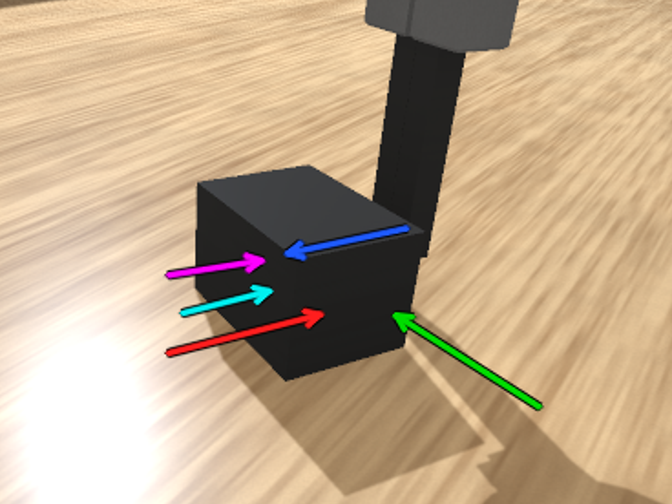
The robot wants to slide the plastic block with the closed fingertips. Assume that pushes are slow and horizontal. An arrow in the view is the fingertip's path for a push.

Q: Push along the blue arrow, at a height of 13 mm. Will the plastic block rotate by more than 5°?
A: Yes
